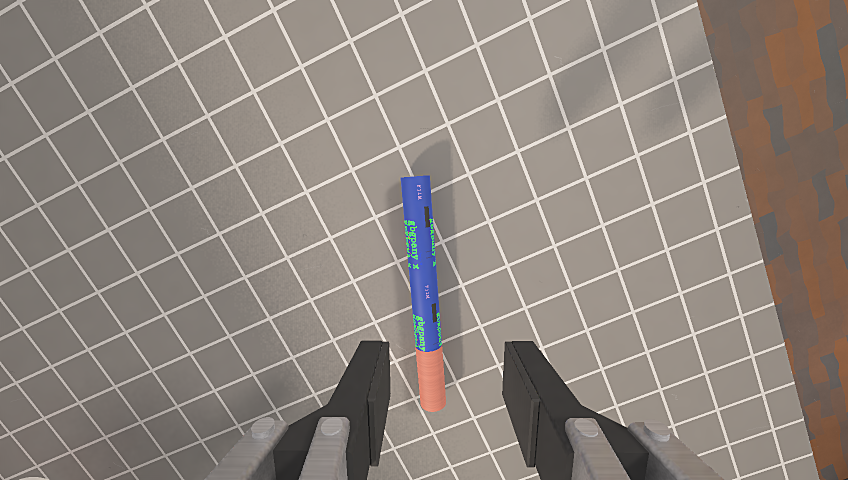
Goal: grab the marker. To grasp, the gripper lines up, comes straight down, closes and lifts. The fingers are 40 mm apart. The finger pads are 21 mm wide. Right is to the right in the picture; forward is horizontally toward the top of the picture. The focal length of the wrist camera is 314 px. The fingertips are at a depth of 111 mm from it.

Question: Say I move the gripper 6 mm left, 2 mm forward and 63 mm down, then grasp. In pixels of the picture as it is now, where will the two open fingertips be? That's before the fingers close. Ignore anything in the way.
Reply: (393, 295) and (465, 295)

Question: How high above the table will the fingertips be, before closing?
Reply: 18 mm

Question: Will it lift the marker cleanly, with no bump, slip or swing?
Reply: No.

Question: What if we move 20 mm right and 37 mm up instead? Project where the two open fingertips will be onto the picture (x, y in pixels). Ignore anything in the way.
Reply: (453, 462) and (623, 463)

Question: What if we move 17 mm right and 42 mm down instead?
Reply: (436, 316) and (518, 316)

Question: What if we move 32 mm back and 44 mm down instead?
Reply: (401, 372) and (479, 372)

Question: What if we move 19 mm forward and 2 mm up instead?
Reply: (388, 320) and (507, 320)

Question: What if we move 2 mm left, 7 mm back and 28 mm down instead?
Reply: (393, 343) and (483, 344)

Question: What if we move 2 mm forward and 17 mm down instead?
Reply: (394, 337) and (493, 337)

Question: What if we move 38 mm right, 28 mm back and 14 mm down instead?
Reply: (486, 409) and (583, 409)

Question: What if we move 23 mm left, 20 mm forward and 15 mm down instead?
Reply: (335, 297) and (438, 297)
